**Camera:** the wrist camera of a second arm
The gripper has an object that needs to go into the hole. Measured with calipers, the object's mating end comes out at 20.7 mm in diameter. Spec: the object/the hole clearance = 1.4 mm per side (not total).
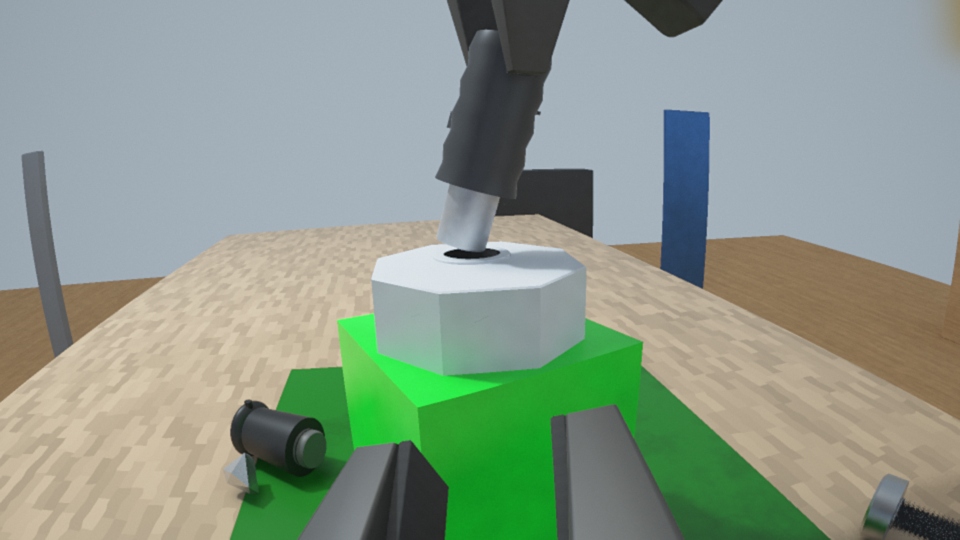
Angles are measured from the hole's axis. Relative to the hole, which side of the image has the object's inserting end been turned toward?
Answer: Left

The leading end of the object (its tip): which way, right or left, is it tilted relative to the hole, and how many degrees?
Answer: Left, 16°

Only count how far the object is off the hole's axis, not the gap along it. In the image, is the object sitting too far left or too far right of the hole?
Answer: Left

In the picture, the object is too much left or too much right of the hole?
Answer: Too much left
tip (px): (460, 244)
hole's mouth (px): (471, 252)
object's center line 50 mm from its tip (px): (492, 123)
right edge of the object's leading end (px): (484, 249)
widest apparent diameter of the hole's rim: 57 px
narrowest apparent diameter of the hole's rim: 12 px
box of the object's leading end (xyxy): [437, 236, 483, 251]
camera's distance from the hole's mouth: 21.8 cm
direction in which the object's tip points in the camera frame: [-0.25, 0.94, 0.23]
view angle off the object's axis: 79 deg
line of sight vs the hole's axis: 78 deg
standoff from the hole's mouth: 4 mm
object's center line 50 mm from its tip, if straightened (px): (456, 119)
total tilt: 16 deg
